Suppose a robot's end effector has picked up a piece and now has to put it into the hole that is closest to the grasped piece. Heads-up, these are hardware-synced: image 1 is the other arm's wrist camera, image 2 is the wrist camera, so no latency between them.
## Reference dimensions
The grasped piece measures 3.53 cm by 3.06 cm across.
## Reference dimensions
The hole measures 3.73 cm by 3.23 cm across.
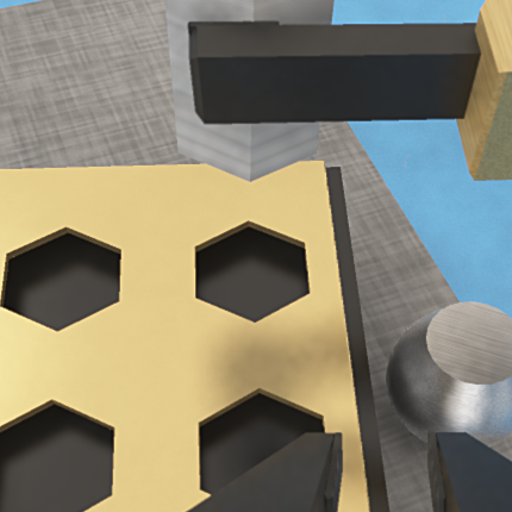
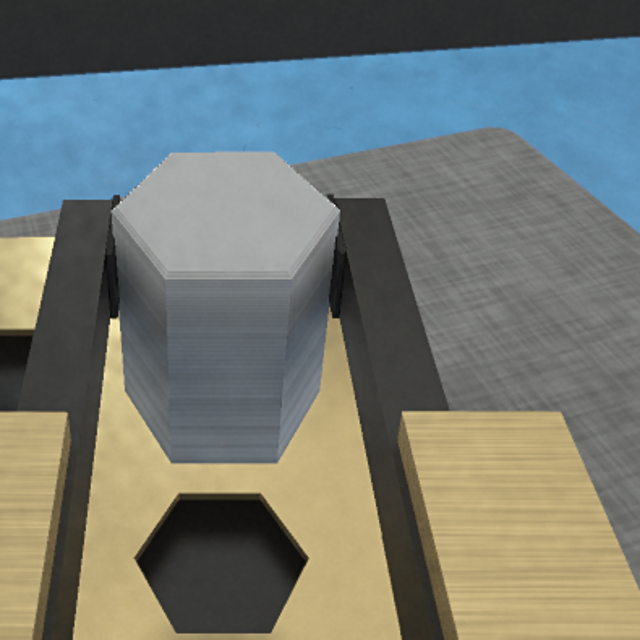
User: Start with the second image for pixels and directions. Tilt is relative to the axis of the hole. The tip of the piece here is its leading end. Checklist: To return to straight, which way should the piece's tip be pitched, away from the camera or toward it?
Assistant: The tip should be pitched 3° toward the camera.
